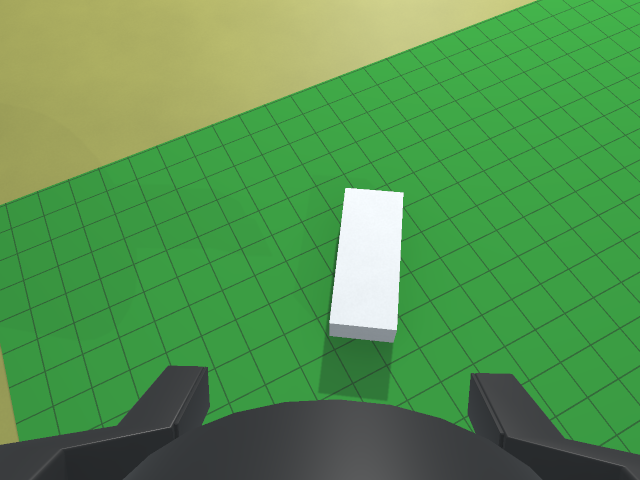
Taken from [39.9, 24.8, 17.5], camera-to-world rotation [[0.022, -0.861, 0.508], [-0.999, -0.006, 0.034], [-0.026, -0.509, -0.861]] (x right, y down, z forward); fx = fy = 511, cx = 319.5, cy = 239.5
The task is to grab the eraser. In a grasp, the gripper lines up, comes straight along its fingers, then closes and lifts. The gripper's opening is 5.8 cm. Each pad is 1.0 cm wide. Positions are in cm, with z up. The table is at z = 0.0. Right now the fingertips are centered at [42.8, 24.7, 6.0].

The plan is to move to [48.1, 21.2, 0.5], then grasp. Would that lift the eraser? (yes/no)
no
